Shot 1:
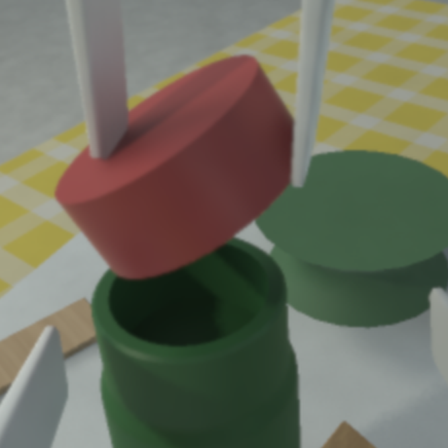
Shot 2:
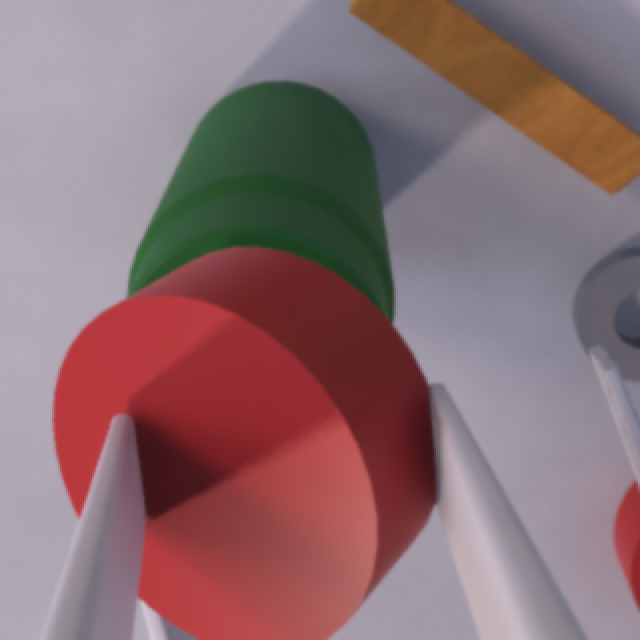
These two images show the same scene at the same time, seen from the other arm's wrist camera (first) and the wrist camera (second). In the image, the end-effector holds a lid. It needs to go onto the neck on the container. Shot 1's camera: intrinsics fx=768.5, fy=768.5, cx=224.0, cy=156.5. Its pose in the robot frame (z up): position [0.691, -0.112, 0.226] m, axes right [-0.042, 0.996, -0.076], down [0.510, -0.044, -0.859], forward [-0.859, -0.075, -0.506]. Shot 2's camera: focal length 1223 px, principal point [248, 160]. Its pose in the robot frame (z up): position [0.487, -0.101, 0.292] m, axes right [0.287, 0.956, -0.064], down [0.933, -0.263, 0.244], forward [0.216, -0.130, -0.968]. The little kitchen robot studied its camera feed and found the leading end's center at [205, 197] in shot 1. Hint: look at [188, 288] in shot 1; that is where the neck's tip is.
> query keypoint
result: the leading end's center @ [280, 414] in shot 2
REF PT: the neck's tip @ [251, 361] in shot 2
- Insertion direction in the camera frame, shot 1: [0.08, 0.86, 0.51]
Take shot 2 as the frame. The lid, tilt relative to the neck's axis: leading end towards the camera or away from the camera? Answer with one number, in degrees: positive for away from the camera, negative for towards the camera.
-6.5
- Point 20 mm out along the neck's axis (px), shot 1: [179, 215]
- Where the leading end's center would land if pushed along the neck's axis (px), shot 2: [285, 347]
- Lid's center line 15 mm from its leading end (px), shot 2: [219, 464]
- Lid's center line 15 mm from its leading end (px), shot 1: [165, 141]
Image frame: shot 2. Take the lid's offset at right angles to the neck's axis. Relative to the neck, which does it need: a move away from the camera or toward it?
away
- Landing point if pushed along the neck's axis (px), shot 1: [214, 284]
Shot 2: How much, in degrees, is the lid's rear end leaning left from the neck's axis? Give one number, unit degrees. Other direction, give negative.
27.9
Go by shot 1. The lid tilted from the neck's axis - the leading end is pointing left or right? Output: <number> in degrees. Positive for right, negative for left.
26.9
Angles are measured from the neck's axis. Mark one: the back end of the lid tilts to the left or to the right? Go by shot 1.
left
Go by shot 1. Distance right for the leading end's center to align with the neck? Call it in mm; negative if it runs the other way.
-6.0
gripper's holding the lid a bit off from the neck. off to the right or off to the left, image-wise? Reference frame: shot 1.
to the right
